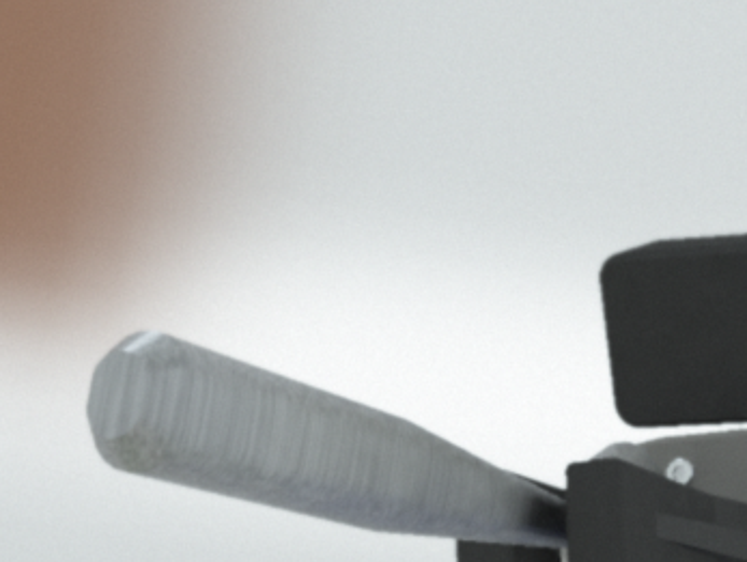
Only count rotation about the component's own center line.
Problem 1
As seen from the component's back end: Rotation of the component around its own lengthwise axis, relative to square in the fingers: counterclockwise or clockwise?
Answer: Counterclockwise
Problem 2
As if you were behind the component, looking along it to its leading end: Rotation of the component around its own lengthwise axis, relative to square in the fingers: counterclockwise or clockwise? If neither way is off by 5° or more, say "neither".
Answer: Counterclockwise
